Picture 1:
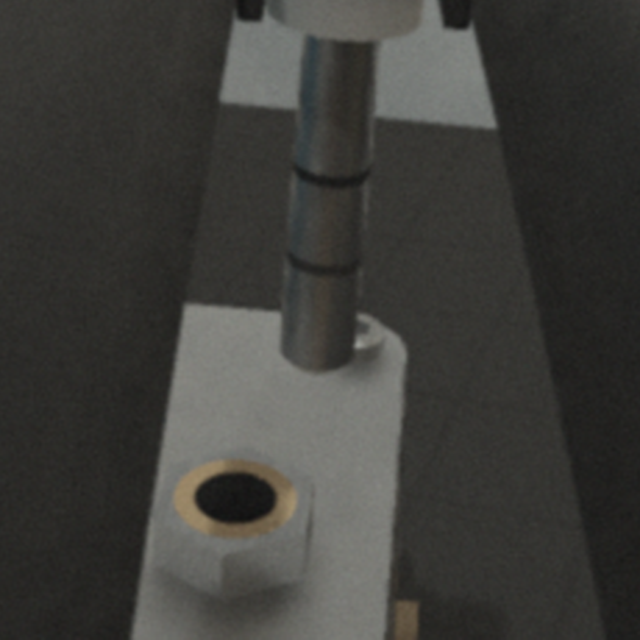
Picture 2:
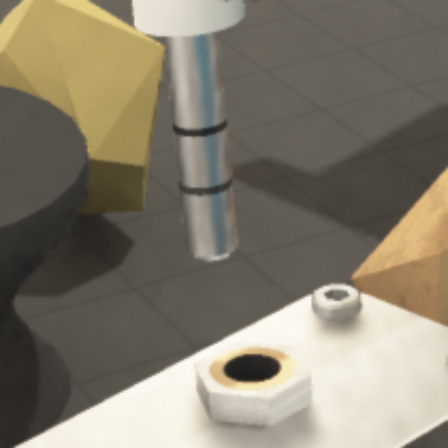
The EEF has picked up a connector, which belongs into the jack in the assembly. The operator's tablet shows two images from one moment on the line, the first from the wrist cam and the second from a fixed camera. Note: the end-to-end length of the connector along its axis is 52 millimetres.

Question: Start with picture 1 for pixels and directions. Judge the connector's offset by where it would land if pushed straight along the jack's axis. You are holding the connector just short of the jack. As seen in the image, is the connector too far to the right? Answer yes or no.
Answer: Yes
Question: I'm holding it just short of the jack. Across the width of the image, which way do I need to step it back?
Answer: To the left.
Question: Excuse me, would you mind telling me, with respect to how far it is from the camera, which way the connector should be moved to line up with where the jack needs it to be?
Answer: Farther from the camera
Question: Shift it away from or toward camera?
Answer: Away
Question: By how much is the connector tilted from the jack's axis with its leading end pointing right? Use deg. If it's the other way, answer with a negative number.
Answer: -3
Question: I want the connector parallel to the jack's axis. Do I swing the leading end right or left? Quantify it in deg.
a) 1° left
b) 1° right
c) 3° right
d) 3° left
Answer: c
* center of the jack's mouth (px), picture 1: [235, 497]
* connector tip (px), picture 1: [315, 359]
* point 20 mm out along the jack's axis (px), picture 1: [241, 272]
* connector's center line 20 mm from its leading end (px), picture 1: [334, 129]
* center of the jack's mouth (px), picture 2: [252, 368]
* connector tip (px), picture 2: [212, 253]
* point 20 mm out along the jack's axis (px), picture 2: [242, 221]
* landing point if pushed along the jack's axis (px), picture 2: [219, 348]
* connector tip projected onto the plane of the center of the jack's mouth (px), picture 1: [311, 511]
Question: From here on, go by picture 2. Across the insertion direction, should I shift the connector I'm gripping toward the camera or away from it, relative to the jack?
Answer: I should shift it toward the camera.
